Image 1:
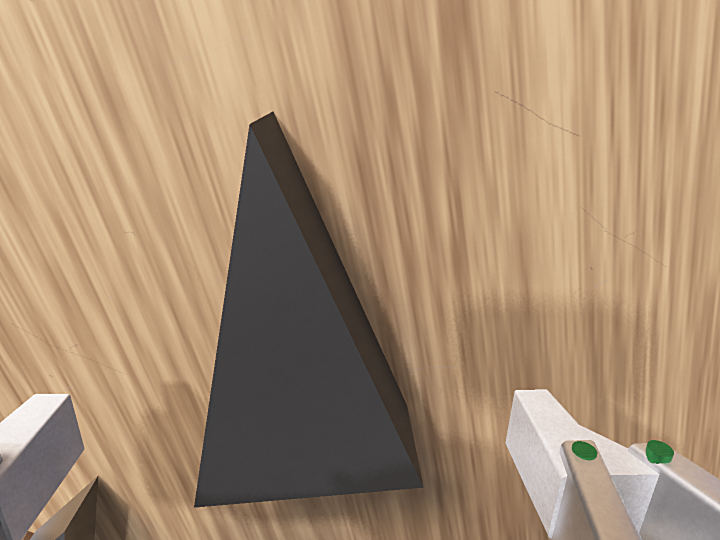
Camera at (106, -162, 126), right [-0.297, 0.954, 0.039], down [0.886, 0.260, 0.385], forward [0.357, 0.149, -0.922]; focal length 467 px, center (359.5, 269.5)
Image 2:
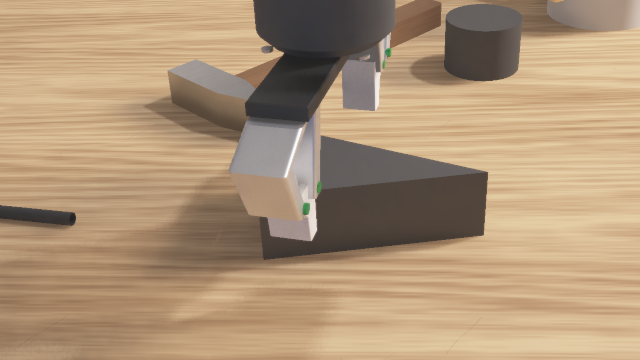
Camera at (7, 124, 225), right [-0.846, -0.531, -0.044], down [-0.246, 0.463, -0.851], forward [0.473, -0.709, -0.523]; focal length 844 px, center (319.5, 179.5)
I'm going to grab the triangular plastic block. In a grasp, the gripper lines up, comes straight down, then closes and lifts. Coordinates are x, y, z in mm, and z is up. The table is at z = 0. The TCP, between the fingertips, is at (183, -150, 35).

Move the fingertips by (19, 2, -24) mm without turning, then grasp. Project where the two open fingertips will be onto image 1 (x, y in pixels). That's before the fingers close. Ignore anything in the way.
(119, 418) and (463, 414)

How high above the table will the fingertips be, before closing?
11 mm

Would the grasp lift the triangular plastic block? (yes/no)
yes

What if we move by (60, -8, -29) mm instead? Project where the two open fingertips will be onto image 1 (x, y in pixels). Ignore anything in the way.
(83, 495) and (391, 490)
